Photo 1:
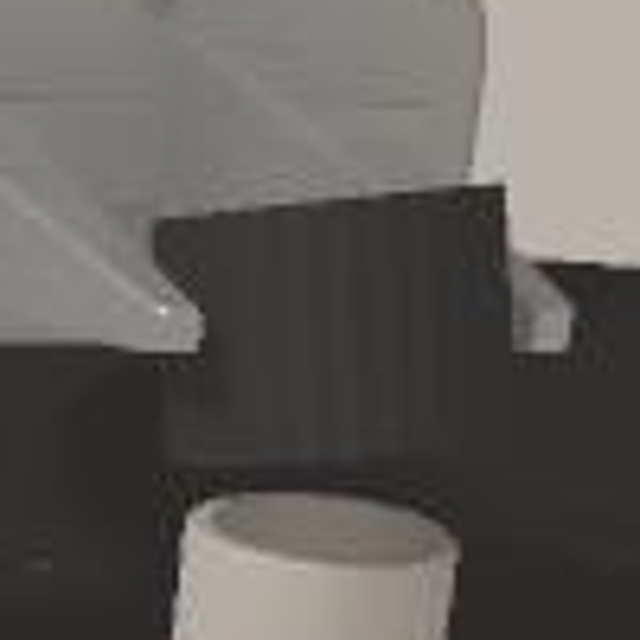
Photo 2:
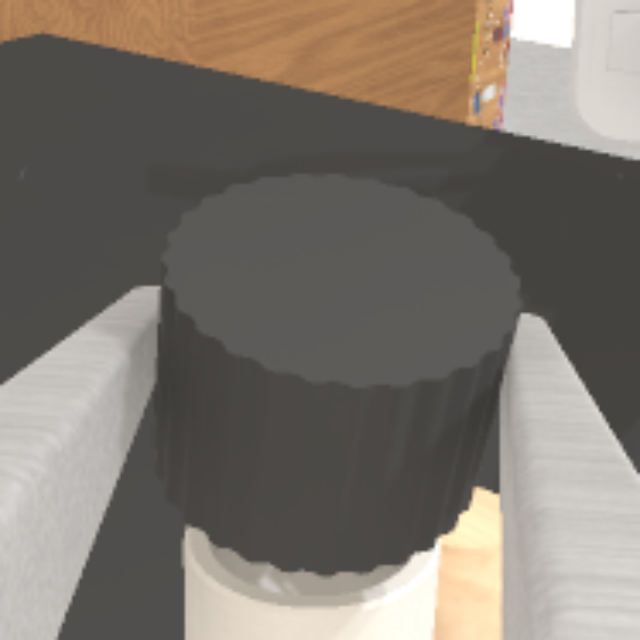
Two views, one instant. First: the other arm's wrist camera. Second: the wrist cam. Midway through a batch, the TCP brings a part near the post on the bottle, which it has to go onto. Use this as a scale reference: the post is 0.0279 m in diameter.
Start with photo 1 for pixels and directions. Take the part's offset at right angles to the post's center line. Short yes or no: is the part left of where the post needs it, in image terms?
No

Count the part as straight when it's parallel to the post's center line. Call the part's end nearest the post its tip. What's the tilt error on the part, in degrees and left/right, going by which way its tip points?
10° right

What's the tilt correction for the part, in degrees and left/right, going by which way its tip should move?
10° left

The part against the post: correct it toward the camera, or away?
away

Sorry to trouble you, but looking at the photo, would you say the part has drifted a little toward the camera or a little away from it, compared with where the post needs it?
toward

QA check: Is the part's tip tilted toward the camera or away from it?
The tip is tilted 9° toward the camera.

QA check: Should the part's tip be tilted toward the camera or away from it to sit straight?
The tip should be tilted 9° away from the camera.

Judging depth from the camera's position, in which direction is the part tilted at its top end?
Away from the camera's position
